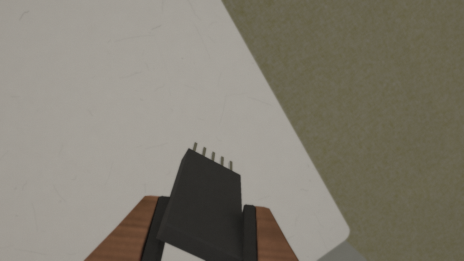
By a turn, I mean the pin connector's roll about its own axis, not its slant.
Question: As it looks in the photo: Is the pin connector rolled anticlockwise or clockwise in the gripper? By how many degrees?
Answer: clockwise, 24.1°
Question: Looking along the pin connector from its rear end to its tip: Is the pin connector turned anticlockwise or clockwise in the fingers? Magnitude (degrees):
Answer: clockwise, 24.1°
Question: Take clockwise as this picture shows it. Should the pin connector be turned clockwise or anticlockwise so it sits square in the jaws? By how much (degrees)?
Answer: anticlockwise, 24.1°
